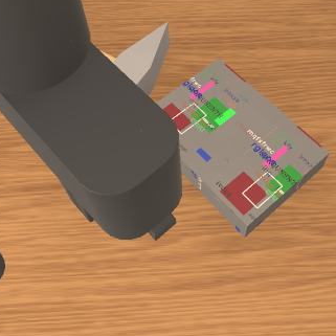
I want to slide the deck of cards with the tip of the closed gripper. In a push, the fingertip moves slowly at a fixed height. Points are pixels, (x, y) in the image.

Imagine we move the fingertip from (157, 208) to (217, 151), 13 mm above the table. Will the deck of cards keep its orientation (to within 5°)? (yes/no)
yes
